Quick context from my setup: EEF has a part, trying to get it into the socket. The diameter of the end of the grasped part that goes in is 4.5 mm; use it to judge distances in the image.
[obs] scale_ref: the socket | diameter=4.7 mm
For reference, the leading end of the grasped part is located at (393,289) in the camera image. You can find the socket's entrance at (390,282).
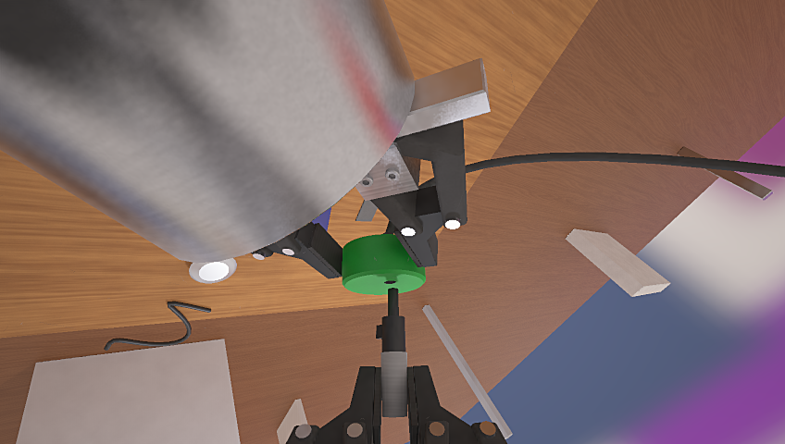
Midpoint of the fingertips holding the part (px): (394,378)
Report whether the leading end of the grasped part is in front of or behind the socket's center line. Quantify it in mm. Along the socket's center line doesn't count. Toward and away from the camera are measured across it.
Behind, 1.4 mm
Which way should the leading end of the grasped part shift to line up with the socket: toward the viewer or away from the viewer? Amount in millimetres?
Toward, 1.4 mm
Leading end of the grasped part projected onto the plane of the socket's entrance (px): (392,283)
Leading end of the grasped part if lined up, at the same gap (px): (390,288)
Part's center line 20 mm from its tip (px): (393,339)
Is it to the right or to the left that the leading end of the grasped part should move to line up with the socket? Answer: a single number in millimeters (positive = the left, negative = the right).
1.1
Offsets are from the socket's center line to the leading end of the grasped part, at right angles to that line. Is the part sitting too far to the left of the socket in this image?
No
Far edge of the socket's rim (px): (390,283)
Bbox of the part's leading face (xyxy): [387, 287, 398, 290]
